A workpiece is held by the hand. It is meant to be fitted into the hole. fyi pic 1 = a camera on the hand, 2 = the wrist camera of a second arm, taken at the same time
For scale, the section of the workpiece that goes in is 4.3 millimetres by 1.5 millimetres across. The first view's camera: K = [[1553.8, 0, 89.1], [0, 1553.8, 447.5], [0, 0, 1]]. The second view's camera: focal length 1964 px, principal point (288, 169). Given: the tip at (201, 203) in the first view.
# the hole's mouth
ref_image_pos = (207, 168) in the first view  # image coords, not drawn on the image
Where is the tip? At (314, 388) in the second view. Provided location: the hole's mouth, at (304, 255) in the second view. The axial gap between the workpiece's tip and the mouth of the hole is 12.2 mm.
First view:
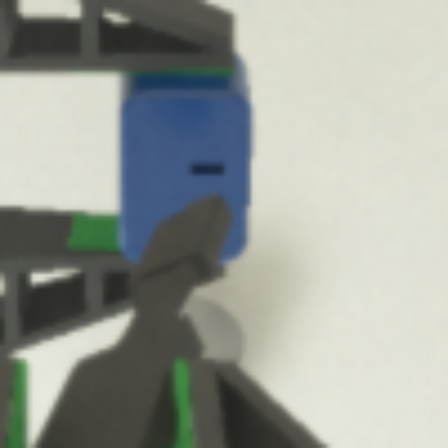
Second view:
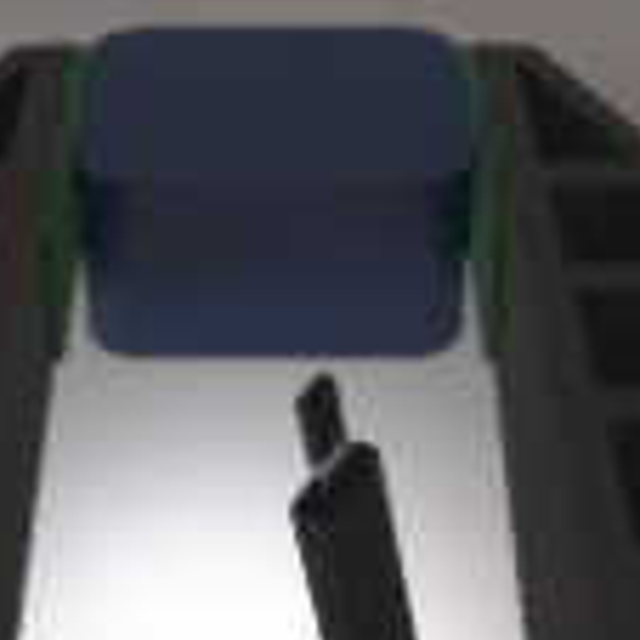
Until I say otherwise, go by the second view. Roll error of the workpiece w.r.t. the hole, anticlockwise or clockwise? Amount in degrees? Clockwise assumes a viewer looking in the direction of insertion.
Unclear from this view: probably between 0.0 degrees and 34.0 degrees anticlockwise. I'd look again from closer, or from another side.

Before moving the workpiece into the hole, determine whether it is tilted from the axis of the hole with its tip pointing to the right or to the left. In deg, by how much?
10.8 degrees left

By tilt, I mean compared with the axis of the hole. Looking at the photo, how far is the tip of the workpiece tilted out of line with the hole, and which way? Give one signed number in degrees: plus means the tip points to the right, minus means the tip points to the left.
-10.8°

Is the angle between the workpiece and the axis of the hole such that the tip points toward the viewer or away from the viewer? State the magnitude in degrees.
8.1 degrees away

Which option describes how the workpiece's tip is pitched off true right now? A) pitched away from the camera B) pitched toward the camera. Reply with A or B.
A

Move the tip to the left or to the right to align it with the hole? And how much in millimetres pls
0.8 mm left

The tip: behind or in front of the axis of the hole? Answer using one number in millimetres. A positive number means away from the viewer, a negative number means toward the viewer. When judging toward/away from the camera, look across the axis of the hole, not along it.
-1.0
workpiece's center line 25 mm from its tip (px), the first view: (177, 261)
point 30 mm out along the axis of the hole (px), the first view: (213, 275)
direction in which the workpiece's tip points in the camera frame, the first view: [0.18, -0.41, 0.89]
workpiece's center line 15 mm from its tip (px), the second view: (347, 540)
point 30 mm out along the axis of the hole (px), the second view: (303, 539)
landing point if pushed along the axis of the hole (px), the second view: (315, 264)
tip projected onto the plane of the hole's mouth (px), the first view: (199, 163)

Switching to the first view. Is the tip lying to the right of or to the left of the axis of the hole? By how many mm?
1.0 mm left

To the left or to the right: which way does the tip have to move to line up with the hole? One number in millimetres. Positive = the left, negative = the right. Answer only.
-1.0
